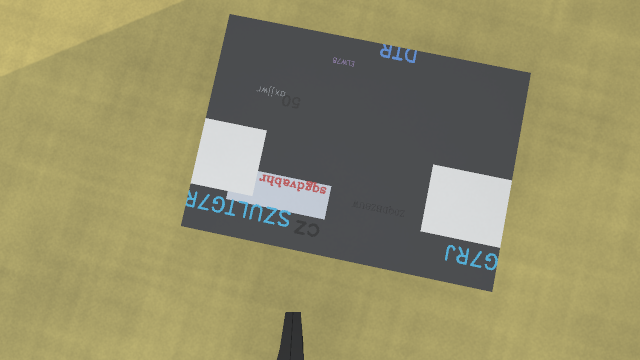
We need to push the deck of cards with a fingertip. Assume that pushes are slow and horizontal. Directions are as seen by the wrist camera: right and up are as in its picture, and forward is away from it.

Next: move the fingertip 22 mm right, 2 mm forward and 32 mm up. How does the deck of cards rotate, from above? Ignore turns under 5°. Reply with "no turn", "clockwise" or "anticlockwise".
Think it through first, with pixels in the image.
The push goes from (294, 324) to (371, 211).
In the image, it goes mostly up.
The center of mass is at (355, 153).
The push's line passes right of the center of mass.
Pushing up, right of the center of mass, turns it counterclockwise.
Answer: anticlockwise
